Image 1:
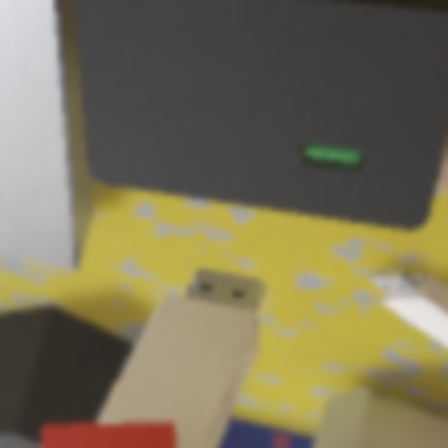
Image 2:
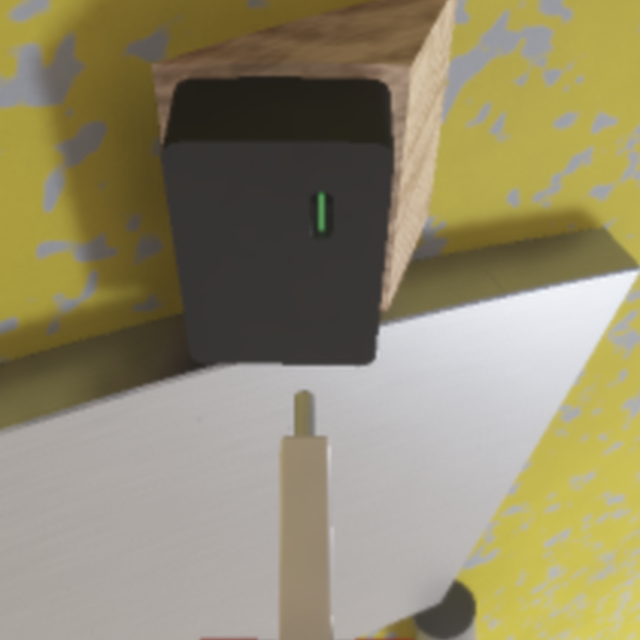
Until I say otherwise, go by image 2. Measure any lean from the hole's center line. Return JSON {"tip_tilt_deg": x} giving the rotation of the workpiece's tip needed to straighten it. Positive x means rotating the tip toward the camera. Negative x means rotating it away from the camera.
{"tip_tilt_deg": -2.7}
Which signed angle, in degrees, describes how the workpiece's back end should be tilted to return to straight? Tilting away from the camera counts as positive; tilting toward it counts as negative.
-2.7°
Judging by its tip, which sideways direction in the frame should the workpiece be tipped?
Right
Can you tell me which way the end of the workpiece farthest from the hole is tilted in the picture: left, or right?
Right
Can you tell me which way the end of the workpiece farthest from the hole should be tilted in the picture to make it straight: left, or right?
Left
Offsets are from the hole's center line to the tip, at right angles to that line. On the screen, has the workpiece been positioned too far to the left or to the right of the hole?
It has been positioned too far to the left.
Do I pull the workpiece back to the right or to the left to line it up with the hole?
right
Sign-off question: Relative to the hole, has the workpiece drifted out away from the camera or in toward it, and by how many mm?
Out away from the camera, 5.7 mm
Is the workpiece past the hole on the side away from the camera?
Yes
